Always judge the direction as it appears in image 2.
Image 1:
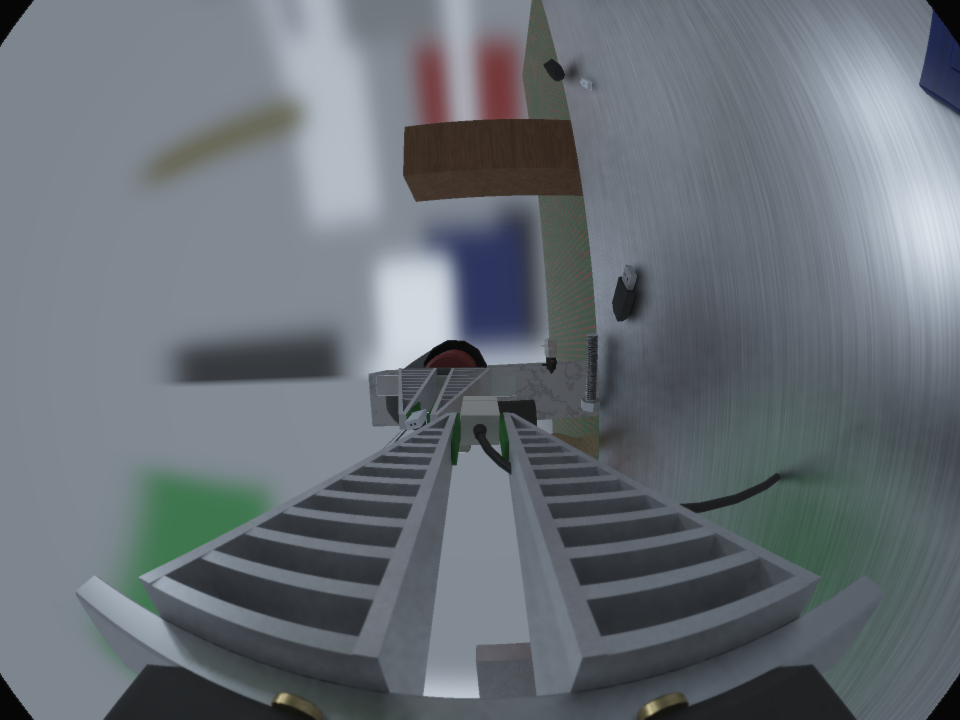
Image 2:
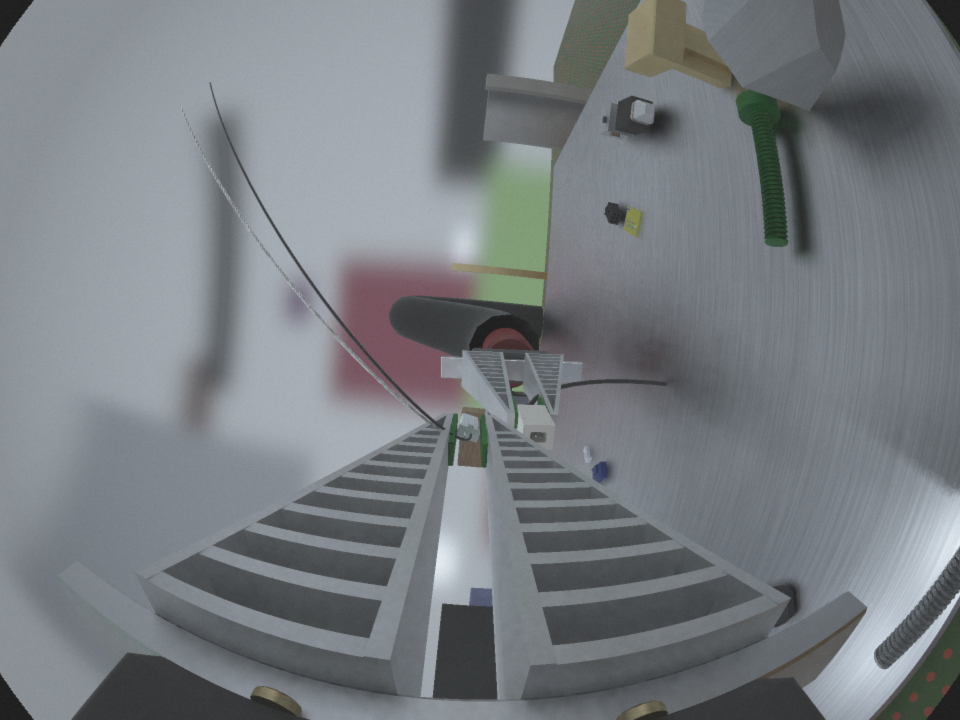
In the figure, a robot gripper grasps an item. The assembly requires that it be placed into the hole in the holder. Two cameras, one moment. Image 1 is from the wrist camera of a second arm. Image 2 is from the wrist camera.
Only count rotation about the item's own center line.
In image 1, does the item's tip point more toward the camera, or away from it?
toward
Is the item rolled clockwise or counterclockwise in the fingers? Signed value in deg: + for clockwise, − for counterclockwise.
16
